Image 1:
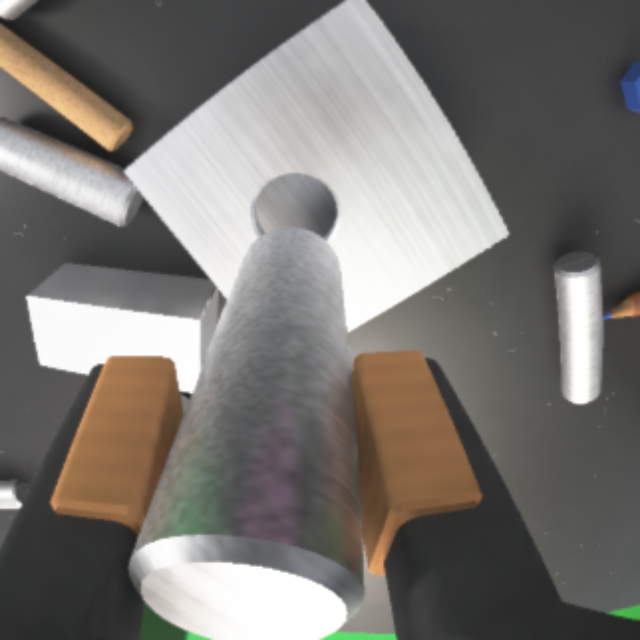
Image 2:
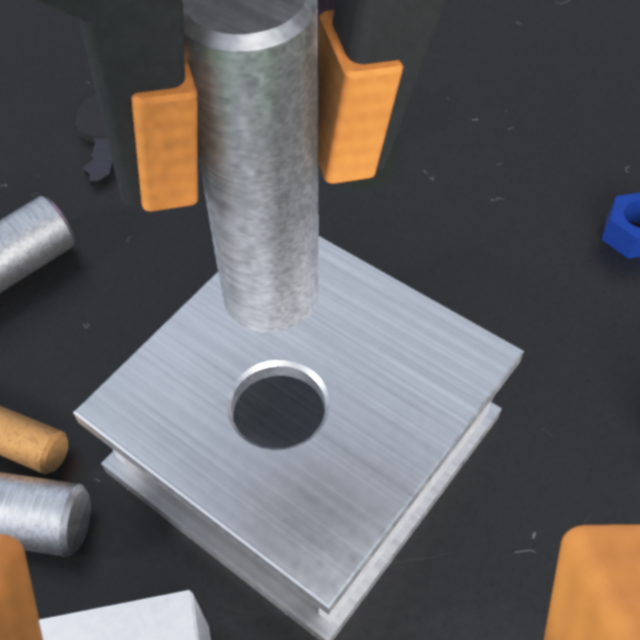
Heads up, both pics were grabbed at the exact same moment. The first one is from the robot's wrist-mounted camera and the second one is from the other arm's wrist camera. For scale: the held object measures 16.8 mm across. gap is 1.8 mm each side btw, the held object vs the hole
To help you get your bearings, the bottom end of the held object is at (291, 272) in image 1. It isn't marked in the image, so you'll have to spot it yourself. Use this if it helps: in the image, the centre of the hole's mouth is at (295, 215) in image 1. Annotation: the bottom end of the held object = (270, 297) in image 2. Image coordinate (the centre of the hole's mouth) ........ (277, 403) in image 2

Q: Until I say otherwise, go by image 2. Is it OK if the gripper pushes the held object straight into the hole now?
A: Yes. It's lined up and straight, so slide it straight in.
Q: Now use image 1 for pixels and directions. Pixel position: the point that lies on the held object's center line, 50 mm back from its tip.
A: (255, 529)
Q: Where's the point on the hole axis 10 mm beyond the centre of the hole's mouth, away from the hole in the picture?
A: (293, 228)
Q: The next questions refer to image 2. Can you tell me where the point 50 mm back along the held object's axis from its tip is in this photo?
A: (249, 51)
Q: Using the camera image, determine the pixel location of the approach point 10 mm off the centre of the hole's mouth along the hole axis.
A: (275, 379)
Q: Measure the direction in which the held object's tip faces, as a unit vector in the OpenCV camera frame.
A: [0.05, 0.51, 0.86]
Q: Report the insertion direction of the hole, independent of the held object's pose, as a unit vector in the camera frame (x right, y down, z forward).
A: [0.06, 0.51, 0.86]
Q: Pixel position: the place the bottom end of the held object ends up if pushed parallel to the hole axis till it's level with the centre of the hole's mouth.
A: (280, 399)
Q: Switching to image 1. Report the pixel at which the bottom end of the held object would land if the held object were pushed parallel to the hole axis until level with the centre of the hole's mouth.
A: (299, 211)
